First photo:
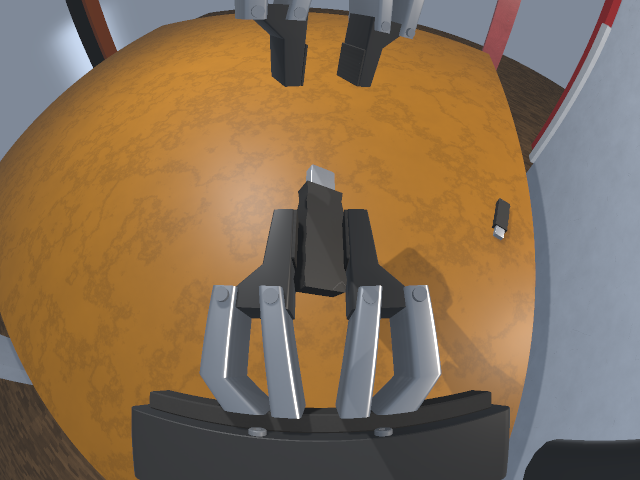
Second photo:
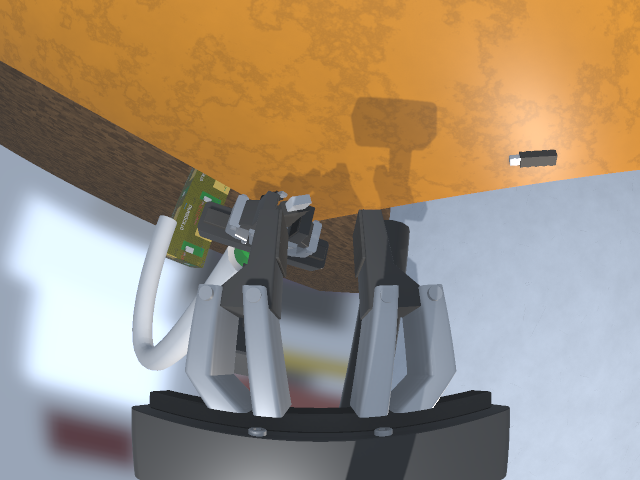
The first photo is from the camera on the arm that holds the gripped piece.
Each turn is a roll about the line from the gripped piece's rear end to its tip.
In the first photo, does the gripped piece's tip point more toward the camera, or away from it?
Away
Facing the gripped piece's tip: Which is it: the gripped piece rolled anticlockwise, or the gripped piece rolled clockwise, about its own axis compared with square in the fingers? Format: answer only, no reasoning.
Anticlockwise
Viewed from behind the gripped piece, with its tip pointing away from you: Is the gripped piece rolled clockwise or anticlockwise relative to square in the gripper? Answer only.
Clockwise
